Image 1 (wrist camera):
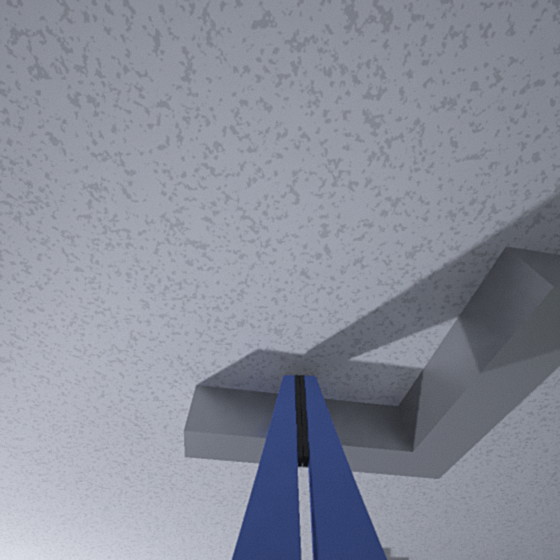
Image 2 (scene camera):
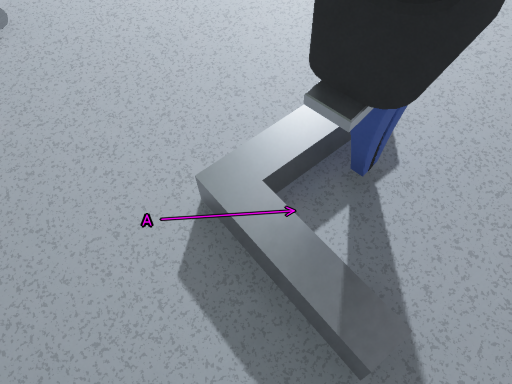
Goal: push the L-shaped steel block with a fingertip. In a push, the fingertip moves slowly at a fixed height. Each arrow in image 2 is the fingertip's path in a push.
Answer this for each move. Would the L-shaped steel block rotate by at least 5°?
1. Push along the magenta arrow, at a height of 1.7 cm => Yes
